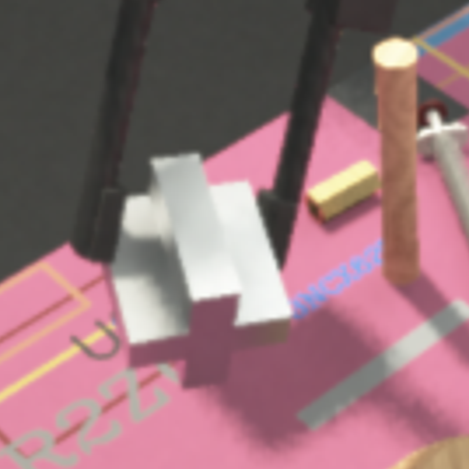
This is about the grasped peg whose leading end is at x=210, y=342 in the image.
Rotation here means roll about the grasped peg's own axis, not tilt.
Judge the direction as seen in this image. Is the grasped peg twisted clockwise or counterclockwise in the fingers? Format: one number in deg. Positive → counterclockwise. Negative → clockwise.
19
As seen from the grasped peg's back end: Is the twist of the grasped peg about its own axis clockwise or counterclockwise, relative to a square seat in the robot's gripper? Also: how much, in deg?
19° clockwise
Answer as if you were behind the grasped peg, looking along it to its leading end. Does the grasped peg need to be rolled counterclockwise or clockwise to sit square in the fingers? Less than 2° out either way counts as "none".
Counterclockwise
